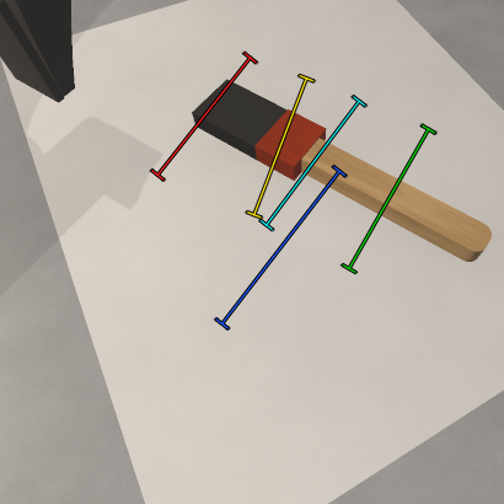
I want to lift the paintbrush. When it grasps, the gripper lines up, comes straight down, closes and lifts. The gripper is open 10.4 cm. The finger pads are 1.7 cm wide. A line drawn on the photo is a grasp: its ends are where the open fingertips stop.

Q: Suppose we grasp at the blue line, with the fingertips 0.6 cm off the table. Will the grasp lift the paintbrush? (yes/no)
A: no
